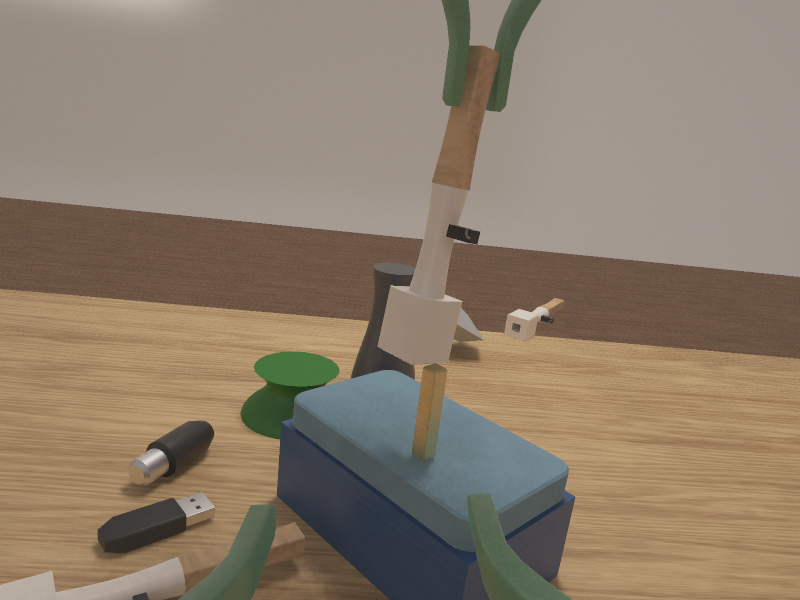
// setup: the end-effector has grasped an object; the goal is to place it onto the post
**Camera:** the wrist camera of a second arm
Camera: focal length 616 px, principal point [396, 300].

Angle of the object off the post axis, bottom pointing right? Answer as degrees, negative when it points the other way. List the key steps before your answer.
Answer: Bottom at [412, 354]
50 mm back along its center line: [445, 209]
If it were straight, that would be at [431, 209]
The difference has a component of 13.6 px right
At about 3.11 px/mm, that's 13.6 / 3.11 = 4.4 mm
Its top leans asin(4.4 / 50) = 5° that way, so its bottom points left
Final answer: -5

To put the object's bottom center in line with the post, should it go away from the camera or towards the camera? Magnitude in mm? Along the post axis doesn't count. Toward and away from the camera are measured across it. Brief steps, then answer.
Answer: Bottom at [412, 354], post at [435, 367]
Gap along the axis ≈ 2.2 mm
Pushed straight on, it lands at [411, 360]
Its miss has a component of 3.2 px away from the camera
Scale that way ≈ 1.14 px/mm
Offset = 3.2 / 1.14 = 2.8 mm
Final answer: 2.8 mm towards

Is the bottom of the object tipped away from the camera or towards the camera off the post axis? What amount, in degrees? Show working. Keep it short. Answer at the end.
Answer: If it were straight, the object would be seen about 68° from end-on
It's seen about 74° from end-on
Its top leans 74 - 68 = 6° away from the camera, so its bottom points towards the camera
Final answer: 6 degrees towards

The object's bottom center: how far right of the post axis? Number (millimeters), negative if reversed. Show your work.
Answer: Bottom at [412, 354], post at [435, 367]
Gap along the axis ≈ 2.2 mm
Pushed straight on, it lands at [411, 360]
Its miss has a component of 24.5 px left
Scale that way ≈ 2.95 px/mm
Offset = 24.5 / 2.95 = 8.3 mm
Final answer: -8.3

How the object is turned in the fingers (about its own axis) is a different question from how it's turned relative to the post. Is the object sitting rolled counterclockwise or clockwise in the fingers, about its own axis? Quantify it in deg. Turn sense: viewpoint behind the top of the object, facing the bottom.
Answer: 22 degrees counterclockwise
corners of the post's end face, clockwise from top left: [425, 365], [435, 362], [446, 368], [435, 371]
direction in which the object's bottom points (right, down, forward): [-0.21, 0.96, 0.19]
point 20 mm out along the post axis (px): [443, 311]
